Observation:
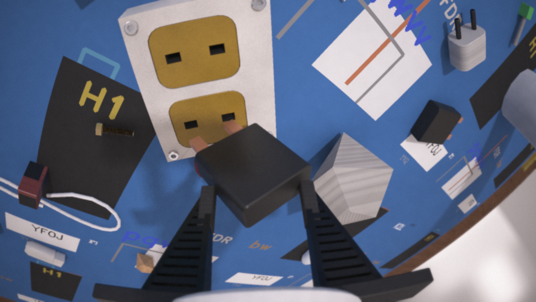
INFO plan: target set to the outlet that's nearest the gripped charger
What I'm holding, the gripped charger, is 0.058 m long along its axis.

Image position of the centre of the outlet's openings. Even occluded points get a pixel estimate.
(209, 120)

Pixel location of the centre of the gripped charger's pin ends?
(211, 131)

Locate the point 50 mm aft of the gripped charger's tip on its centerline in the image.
(268, 186)

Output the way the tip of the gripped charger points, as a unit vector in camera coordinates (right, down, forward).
[-0.63, -0.53, 0.57]

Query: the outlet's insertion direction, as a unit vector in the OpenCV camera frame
[-0.23, -0.67, 0.71]

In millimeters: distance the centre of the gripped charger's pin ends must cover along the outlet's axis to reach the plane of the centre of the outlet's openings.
7 mm

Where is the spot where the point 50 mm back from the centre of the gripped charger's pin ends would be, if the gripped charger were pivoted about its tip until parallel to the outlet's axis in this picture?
(221, 204)

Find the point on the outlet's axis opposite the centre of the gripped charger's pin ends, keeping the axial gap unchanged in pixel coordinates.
(210, 128)

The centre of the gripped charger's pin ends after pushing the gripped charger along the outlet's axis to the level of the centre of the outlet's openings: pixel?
(210, 124)

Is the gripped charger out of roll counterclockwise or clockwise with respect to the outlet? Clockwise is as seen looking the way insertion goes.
Clockwise

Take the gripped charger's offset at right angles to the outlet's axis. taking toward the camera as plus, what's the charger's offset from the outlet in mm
-2 mm

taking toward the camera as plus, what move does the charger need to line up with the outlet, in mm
+2 mm

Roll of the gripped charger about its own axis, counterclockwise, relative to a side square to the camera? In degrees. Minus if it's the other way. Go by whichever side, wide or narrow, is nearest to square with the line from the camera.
-27

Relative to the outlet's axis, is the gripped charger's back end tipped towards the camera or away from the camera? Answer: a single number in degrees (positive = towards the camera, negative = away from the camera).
1

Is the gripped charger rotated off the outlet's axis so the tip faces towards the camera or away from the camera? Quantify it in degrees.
Away, 1 deg

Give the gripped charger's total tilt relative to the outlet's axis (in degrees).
26 deg
